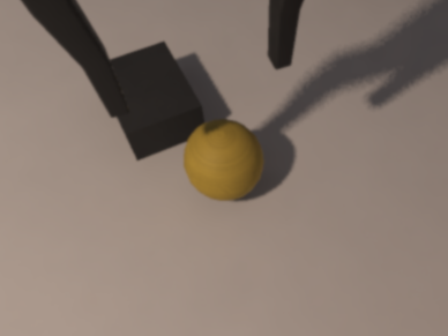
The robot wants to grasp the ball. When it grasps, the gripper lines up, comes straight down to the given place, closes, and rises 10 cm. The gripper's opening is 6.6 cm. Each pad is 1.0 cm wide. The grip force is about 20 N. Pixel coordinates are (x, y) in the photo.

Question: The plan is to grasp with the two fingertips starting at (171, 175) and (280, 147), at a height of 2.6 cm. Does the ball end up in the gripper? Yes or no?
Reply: Yes
